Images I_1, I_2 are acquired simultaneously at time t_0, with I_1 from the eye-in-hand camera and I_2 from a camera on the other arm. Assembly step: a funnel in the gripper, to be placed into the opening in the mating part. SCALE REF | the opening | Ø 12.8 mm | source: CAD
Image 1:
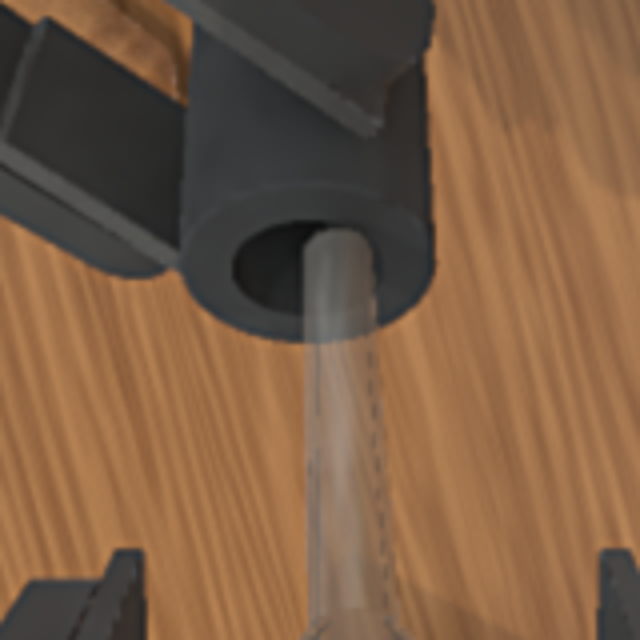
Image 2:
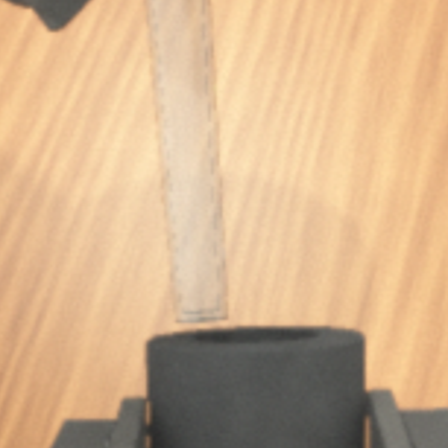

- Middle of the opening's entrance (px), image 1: (307, 269)
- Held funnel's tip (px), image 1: (338, 251)
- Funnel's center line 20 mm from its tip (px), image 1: (346, 452)
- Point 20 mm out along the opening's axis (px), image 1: (307, 470)
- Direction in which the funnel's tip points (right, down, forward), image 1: [-0.04, -0.81, 0.58]
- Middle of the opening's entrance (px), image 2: (255, 335)
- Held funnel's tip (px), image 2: (201, 320)
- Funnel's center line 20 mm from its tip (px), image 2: (186, 115)
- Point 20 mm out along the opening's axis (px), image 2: (248, 132)
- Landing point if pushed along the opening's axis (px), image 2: (202, 338)
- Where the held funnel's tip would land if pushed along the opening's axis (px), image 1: (338, 234)

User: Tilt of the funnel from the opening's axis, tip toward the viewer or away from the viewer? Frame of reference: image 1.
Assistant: Away

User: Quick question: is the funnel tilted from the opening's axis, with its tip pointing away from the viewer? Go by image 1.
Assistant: Yes

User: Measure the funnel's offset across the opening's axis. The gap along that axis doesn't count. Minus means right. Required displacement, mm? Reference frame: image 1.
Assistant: 2.5 mm

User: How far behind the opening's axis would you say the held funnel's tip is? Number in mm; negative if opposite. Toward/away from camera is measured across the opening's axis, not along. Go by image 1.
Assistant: -4.6

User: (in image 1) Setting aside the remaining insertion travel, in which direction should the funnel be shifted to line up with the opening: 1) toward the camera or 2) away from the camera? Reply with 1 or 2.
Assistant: 2

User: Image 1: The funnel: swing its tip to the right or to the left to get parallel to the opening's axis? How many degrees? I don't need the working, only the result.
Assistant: 1 degree right

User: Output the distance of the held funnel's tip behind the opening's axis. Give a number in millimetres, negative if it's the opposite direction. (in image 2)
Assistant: -0.8

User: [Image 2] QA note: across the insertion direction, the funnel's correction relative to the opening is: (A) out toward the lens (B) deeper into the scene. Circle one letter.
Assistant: B
